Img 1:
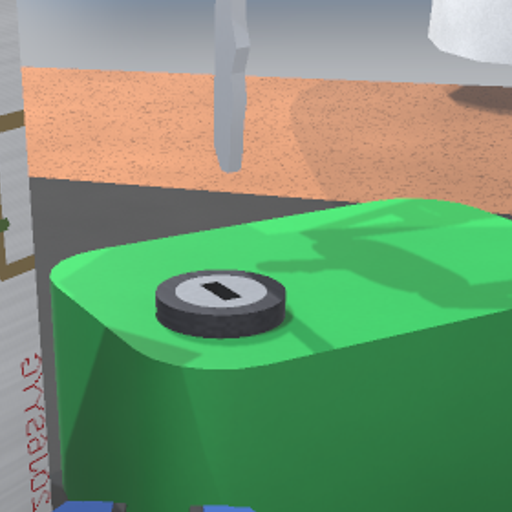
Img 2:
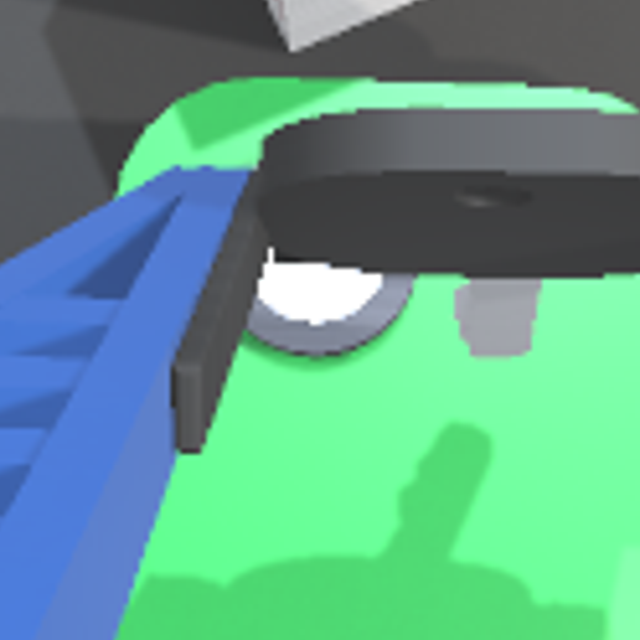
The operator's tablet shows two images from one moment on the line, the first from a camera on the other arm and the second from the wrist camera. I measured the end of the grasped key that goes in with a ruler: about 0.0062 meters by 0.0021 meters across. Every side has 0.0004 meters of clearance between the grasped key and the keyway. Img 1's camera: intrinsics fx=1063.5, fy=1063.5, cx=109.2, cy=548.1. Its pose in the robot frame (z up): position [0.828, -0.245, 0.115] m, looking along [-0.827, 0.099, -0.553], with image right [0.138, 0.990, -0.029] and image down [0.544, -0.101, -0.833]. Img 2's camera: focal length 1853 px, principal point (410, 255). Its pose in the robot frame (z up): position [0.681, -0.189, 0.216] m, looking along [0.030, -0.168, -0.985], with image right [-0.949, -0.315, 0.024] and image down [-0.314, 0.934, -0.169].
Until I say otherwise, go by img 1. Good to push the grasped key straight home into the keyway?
No. Tilt the grasped key's rear end 4° away from the camera, pivoting on its tip. Move the grasped key 0.9 mm left and 16.5 mm toward the camera. Then guide it straight in.
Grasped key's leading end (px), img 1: (230, 170)
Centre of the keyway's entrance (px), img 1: (220, 291)
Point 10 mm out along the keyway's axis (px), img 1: (222, 215)
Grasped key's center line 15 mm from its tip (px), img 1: (233, 55)
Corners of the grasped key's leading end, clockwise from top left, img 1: (220, 169), (233, 167), (240, 170), (227, 173)
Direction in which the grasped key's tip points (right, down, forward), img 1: [0.05, 0.79, 0.61]
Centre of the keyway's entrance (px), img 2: (315, 249)
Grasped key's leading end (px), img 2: (488, 346)
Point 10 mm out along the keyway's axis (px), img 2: (312, 227)
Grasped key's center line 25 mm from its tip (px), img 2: (490, 279)
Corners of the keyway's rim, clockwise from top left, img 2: (274, 231), (357, 233), (356, 267), (273, 264)
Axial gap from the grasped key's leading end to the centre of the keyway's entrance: 11.5 mm
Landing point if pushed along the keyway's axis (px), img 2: (478, 362)
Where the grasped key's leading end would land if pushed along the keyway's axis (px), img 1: (228, 251)
